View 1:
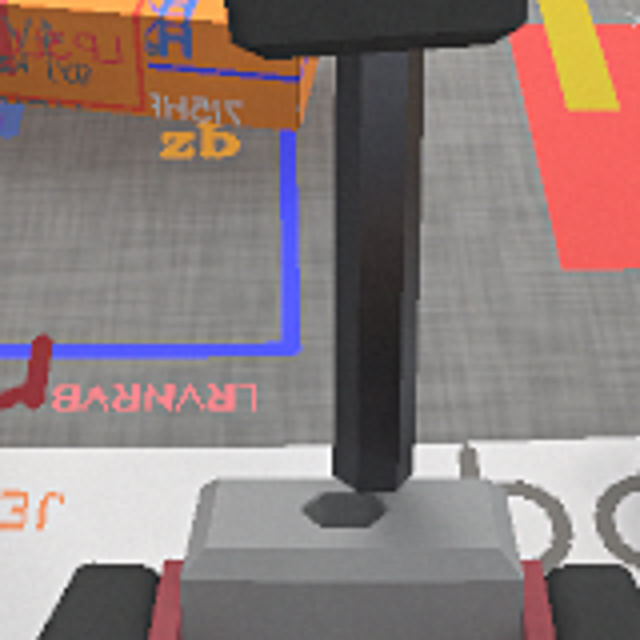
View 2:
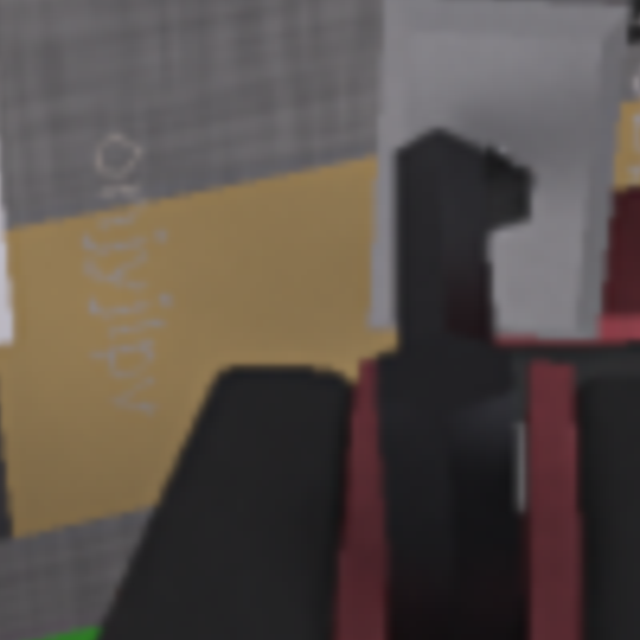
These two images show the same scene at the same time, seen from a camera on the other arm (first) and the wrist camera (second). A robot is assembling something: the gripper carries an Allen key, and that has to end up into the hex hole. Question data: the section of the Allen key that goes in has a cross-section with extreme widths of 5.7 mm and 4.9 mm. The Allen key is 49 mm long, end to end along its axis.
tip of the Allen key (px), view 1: (373, 478)
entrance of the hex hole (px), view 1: (344, 509)
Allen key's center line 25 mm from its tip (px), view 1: (379, 128)
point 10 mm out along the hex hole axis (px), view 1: (344, 373)
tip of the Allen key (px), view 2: (439, 168)
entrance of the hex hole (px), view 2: (487, 194)
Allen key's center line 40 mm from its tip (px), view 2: (458, 612)
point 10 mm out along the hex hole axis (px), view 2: (488, 284)
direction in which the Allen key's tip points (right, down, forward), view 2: [-0.05, -0.32, 0.94]
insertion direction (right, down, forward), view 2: [-0.01, -0.33, 0.94]
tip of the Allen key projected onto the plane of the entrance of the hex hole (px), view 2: (439, 160)
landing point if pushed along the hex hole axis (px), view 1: (373, 490)
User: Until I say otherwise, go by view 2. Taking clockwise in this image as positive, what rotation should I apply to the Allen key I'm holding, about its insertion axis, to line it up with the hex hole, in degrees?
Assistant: +6°
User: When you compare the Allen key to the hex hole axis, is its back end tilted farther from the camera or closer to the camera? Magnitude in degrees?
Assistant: closer, 1°
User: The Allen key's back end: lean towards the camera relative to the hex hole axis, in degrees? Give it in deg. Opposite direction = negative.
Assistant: 1
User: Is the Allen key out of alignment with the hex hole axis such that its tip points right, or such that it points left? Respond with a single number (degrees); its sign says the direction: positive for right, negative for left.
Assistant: -2
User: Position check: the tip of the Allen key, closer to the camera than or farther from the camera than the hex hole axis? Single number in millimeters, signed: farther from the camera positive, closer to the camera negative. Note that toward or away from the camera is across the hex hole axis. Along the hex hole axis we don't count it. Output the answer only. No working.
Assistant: -2
